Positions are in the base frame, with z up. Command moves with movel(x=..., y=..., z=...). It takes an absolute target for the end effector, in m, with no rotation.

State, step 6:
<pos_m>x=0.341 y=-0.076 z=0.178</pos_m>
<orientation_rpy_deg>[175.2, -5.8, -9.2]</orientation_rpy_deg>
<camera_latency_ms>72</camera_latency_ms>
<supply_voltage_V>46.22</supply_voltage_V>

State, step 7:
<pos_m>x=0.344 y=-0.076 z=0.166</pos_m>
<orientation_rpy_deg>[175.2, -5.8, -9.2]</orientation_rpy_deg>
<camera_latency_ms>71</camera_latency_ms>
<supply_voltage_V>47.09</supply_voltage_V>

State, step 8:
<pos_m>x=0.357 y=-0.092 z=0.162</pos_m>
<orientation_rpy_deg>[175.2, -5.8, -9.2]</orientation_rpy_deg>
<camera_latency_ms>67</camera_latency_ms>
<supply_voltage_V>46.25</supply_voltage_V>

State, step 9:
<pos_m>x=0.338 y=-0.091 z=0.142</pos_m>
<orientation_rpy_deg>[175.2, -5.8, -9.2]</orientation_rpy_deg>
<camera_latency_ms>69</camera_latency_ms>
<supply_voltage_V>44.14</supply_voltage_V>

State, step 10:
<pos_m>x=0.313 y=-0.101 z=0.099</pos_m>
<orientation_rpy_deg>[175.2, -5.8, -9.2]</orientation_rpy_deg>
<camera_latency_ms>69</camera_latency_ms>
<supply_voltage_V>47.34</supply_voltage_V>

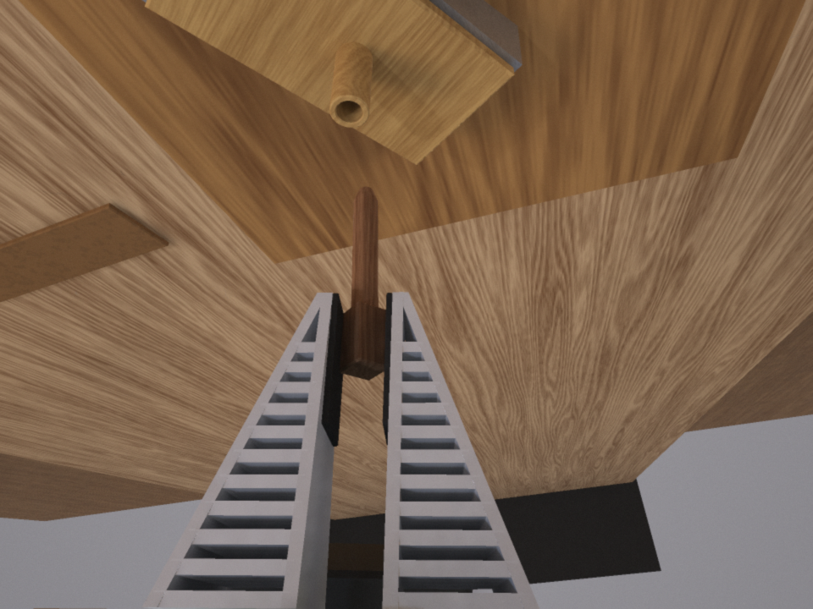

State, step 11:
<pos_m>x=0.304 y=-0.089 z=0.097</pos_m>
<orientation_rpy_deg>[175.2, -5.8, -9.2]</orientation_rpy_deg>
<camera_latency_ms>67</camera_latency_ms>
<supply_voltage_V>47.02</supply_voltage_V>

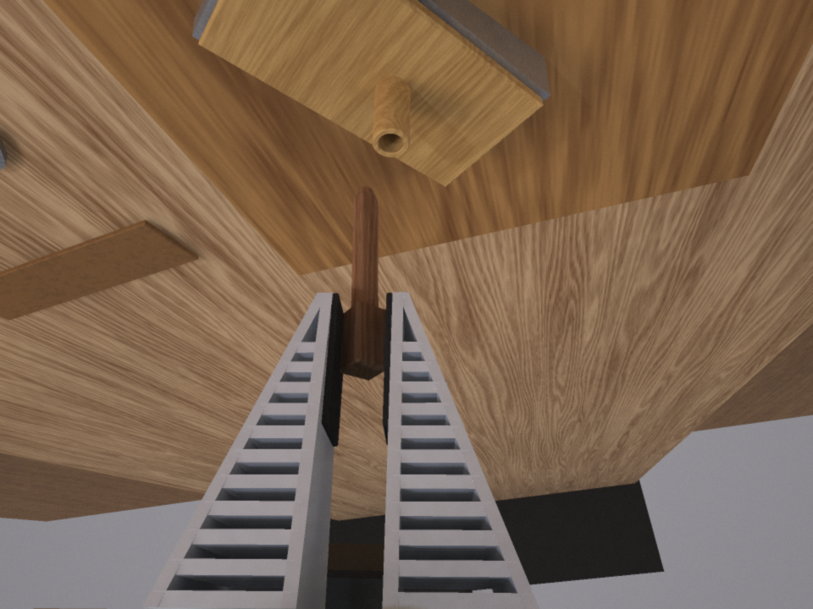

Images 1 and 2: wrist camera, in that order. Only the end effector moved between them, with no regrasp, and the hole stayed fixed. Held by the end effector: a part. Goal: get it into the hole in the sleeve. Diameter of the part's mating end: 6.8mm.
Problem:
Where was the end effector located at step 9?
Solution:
x=0.338 y=-0.091 z=0.142
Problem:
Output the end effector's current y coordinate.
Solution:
-0.089 m
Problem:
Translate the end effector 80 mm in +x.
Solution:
movel(x=0.384, y=-0.089, z=0.097)
